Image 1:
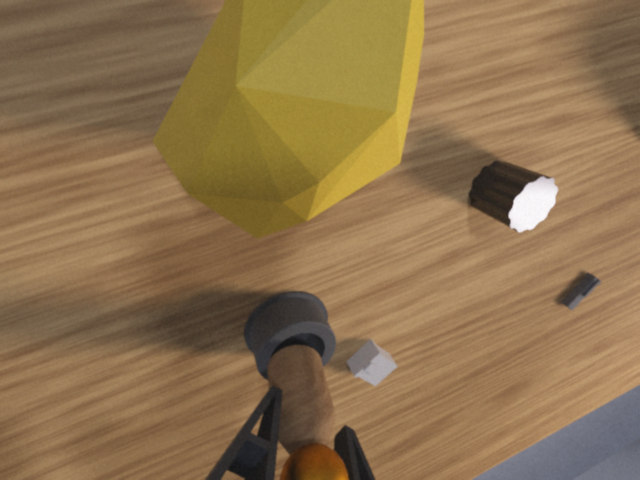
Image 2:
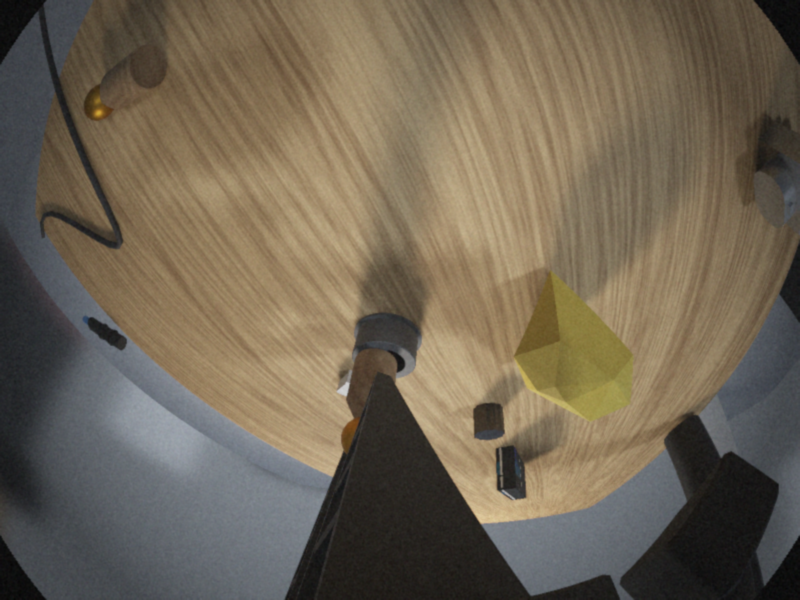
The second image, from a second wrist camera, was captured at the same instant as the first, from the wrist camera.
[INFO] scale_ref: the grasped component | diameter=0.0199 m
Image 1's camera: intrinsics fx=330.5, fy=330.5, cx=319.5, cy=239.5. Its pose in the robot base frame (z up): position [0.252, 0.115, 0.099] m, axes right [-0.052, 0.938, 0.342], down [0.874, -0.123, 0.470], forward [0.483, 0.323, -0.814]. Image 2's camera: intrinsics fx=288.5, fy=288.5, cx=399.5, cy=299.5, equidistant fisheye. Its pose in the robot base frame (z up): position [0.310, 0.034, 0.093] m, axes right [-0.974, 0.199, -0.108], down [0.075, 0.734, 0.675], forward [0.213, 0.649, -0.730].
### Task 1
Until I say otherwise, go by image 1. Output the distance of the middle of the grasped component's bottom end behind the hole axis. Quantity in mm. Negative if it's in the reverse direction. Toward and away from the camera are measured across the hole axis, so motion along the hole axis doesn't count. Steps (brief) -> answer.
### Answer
Image 1: leading end at [294, 365], hole at [298, 354]
Image 2: leading end at [375, 363], hole at [383, 362]
Let g be the gap along the axis, d the offset away from image 1's camera, and s the offset to the right in image 1
s ≈ -2.6 mm
In image 1 it looks 2.9 mm out along the axis: 0.77 g + 0.63 d + 0.01 s = 2.9
In image 2 it looks -3.4 mm across the axis (right is positive): -0.82 d + 0.57 s = -3.4
Solving: g = 1.9 mm, d = 2.3 mm
So: 2.3

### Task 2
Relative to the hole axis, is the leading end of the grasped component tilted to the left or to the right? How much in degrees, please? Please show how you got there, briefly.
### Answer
Leading end at [294, 365]
30 mm back along its center line: [307, 442]
If it were straight, that would be at [323, 444]
The difference has a component of 13.8 px to the left
At about 3.54 px/mm, that's 13.8 / 3.54 = 3.9 mm
Its back end leans asin(3.9 / 30) = 7° that way, so its leading end points to the right
So: Right, 7°

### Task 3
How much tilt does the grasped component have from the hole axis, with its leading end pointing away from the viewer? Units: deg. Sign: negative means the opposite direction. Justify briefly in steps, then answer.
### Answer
Leading end at [294, 365]
30 mm back along its center line: [307, 442]
If it were straight, that would be at [323, 444]
The difference has a component of 7.1 px toward the viewer
At about 1.77 px/mm, that's 7.1 / 1.77 = 4.0 mm
Its back end leans asin(4.0 / 30) = 8° that way, so its leading end points away from the viewer
So: 8
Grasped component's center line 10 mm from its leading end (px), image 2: [373, 379]
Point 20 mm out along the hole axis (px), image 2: [376, 399]
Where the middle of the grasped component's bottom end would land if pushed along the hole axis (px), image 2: [376, 360]
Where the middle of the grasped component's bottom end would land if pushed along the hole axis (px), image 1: [293, 361]
